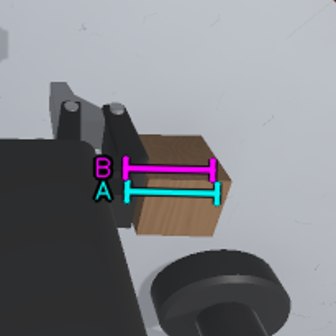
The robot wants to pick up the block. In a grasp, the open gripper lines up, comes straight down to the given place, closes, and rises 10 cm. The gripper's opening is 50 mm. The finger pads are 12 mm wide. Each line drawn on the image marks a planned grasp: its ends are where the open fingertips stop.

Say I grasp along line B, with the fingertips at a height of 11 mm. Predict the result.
It's held firmly, and lifts cleanly.
